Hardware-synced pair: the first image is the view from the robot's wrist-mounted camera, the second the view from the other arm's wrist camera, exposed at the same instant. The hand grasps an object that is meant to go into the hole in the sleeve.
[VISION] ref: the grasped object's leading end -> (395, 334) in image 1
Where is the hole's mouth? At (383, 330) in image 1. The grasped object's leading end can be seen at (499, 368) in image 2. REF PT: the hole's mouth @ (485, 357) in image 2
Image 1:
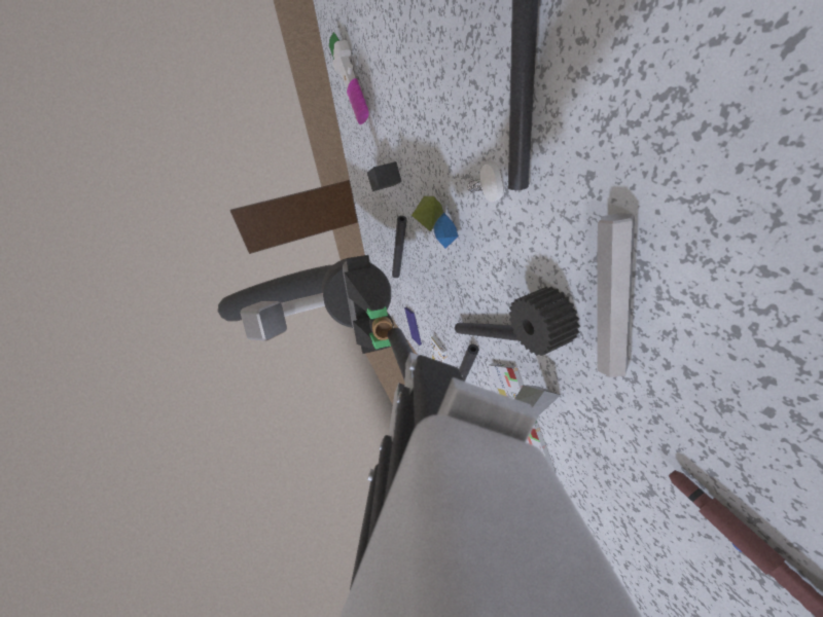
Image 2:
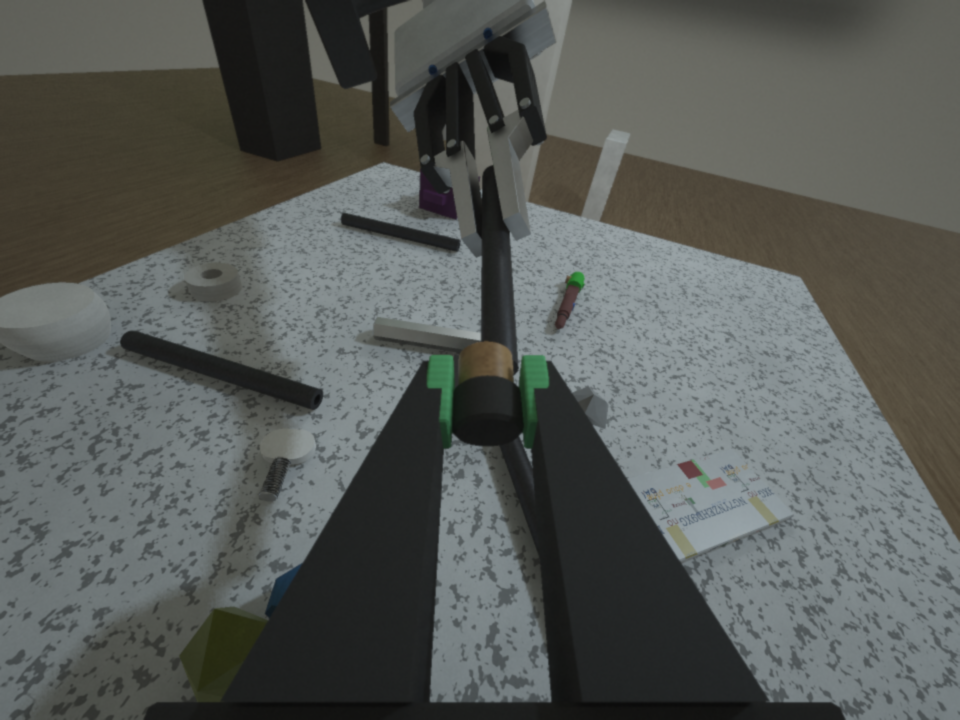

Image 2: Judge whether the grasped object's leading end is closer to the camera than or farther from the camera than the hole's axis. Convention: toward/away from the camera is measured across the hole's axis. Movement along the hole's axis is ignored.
farther
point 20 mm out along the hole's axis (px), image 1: (386, 339)
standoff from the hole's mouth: 1.4 mm
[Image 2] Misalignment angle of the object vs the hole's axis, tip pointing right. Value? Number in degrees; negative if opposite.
-2
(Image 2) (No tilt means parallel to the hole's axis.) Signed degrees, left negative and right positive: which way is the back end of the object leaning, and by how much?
+2°
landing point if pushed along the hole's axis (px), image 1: (395, 334)
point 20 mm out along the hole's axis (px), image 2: (483, 307)
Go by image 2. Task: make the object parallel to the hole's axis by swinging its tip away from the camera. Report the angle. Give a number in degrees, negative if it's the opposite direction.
2
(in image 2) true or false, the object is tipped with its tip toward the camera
true
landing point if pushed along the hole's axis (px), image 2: (499, 372)
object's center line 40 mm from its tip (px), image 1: (404, 356)
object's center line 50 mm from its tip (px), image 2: (496, 264)
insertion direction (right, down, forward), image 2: [0.02, 0.81, -0.59]
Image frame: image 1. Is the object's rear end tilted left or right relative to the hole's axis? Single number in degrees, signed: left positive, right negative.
-1
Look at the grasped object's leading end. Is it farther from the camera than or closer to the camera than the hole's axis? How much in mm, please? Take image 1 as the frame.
farther, 5.9 mm
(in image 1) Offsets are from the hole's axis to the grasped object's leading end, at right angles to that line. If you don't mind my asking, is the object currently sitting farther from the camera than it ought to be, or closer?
farther
